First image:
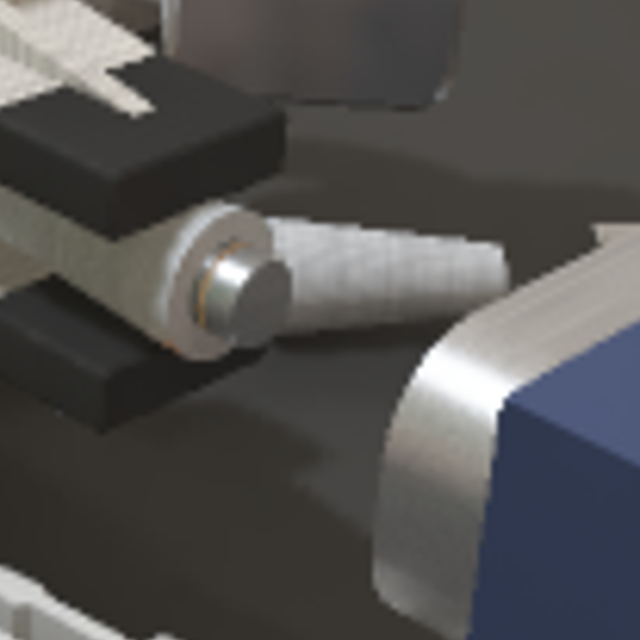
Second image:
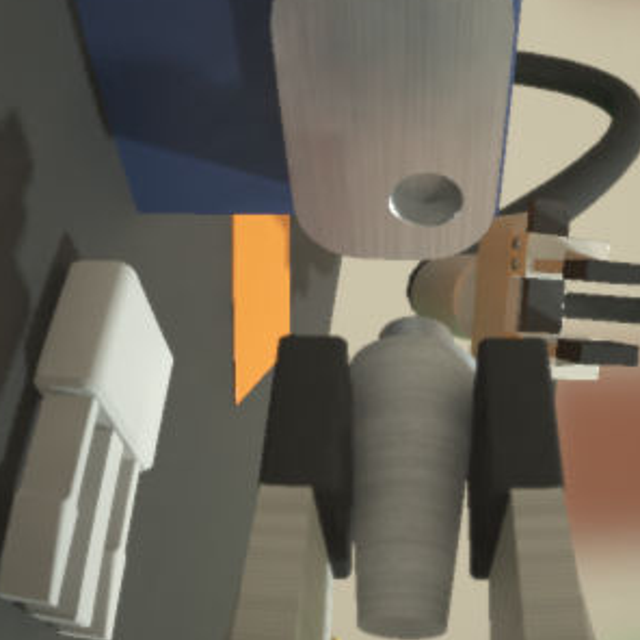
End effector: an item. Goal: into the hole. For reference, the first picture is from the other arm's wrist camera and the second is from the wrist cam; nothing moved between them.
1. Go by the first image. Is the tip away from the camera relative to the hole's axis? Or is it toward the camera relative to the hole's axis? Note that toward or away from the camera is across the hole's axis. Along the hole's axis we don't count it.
Away
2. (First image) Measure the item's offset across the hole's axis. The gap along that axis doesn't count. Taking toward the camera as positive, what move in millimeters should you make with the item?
2.4 mm
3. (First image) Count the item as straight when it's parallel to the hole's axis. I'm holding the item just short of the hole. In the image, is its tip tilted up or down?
Up
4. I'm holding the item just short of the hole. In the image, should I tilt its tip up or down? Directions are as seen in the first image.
Down
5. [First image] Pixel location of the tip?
[263, 304]
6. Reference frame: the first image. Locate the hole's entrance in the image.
[474, 407]
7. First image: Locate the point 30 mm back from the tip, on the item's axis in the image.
[48, 207]
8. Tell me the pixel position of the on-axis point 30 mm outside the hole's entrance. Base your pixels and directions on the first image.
[234, 289]
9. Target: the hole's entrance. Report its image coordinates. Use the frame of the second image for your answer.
[426, 200]
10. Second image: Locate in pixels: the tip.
[415, 338]
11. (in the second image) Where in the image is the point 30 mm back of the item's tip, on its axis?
[405, 561]
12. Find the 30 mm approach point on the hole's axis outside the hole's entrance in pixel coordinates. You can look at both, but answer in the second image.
[427, 361]
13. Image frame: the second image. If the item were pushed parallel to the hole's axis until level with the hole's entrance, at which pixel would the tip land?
[416, 191]
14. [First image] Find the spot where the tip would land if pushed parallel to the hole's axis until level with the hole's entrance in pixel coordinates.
[484, 414]
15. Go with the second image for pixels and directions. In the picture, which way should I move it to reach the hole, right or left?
right
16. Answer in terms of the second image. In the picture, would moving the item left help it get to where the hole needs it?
No
